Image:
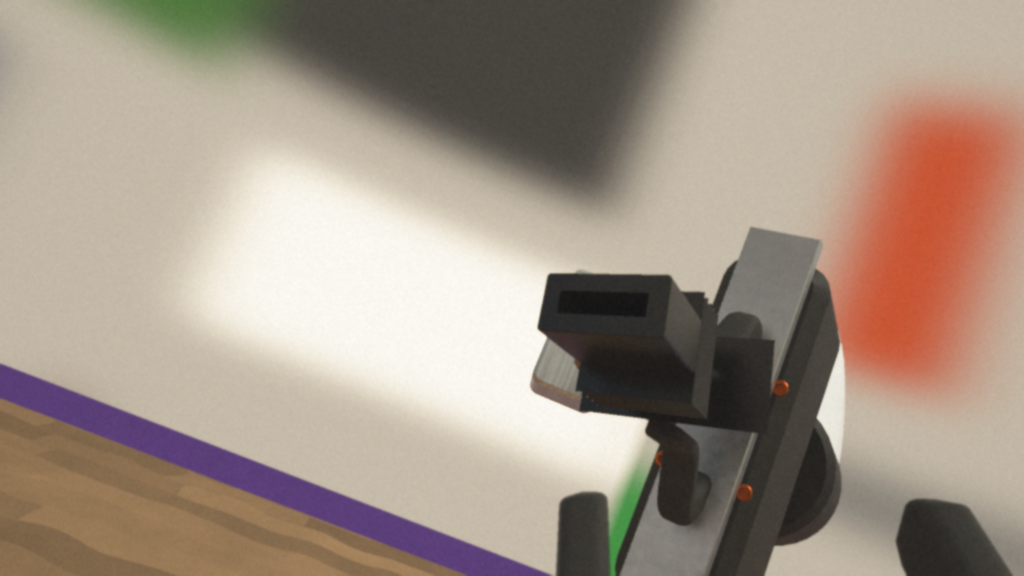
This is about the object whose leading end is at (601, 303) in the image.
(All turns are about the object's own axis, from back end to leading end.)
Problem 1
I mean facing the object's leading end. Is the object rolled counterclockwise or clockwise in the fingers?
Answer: Counterclockwise
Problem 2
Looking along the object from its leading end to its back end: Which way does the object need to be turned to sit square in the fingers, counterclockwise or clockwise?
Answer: Clockwise
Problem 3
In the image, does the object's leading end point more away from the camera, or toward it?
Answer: Toward
